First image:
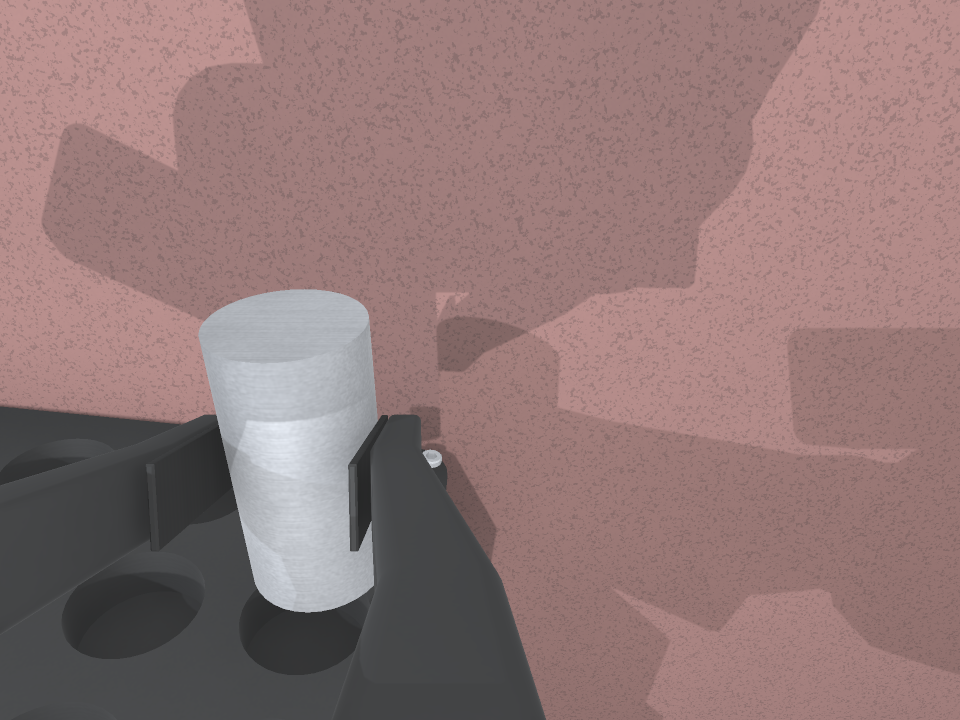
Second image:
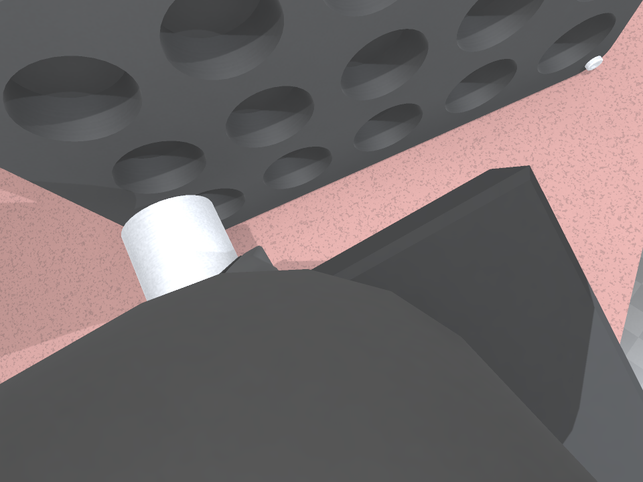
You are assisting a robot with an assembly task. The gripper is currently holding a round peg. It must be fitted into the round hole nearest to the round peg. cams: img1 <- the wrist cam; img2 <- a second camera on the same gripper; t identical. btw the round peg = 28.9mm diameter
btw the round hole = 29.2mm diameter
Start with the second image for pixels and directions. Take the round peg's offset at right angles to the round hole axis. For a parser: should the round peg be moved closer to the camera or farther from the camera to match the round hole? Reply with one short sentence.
It should be moved closer to the camera.
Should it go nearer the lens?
Yes
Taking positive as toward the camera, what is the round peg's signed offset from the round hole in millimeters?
-3 mm
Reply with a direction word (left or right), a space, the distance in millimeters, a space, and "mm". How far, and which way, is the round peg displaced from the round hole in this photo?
left 2 mm
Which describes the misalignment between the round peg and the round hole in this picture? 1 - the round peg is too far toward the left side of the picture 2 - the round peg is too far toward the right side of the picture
1
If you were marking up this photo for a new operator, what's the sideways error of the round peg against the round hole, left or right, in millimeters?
Left, 2 mm
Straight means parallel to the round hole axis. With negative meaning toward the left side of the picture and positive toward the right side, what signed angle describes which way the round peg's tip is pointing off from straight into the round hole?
-6°
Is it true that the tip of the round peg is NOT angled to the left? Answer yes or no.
no
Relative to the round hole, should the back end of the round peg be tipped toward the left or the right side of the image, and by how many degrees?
Toward the left side, 6 degrees
